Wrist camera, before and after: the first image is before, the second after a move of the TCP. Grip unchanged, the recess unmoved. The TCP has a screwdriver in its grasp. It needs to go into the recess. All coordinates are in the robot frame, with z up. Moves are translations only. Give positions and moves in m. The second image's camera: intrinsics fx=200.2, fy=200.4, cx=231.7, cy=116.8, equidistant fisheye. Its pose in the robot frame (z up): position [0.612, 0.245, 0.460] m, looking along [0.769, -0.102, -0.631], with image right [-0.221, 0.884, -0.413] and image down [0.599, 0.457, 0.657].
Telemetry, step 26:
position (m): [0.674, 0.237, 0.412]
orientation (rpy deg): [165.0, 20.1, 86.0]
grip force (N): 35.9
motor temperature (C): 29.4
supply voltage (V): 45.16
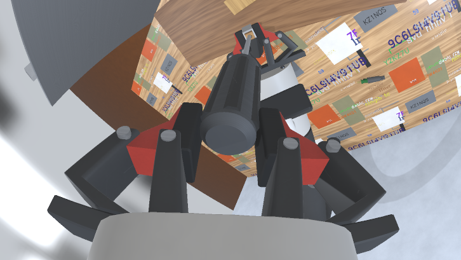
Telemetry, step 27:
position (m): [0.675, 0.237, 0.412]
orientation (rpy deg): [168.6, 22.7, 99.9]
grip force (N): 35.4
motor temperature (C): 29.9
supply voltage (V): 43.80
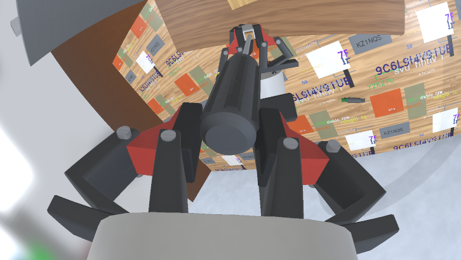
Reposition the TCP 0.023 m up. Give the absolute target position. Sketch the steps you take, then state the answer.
Now at [0.675, 0.237, 0.412]
Move by [0.000, 0.000, 0.023]
x: 0.675 + 0.000 = 0.675
y: 0.237 + 0.000 = 0.237
z: 0.412 + 0.023 = 0.435
Final answer: [0.675, 0.237, 0.435]
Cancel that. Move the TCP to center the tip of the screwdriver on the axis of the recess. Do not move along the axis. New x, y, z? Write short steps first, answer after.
Now at [0.675, 0.237, 0.412]
Move by [0.001, 0.001, 0.000]
x: 0.675 + 0.001 = 0.676
y: 0.237 + 0.001 = 0.238
z: 0.412 + 0.000 = 0.412
Final answer: [0.676, 0.238, 0.412]
